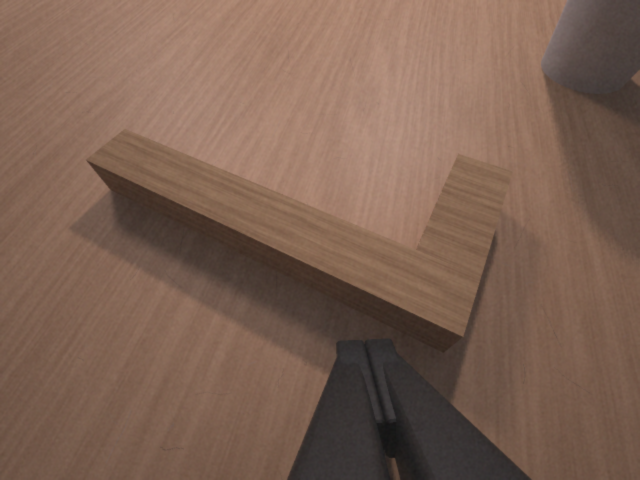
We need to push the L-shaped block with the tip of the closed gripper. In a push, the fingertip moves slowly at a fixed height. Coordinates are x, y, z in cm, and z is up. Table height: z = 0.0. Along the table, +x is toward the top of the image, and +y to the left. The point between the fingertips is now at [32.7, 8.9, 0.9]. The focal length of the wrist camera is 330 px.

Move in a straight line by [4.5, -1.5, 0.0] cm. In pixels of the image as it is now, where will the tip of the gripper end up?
[393, 241]

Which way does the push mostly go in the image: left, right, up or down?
up

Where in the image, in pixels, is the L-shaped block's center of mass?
[311, 224]

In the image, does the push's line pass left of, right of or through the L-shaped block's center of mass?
Right of it

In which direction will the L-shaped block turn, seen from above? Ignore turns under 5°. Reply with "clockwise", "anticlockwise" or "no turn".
anticlockwise

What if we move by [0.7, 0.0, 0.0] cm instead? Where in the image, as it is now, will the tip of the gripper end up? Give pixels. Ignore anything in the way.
[362, 333]

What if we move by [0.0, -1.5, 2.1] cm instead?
[423, 336]
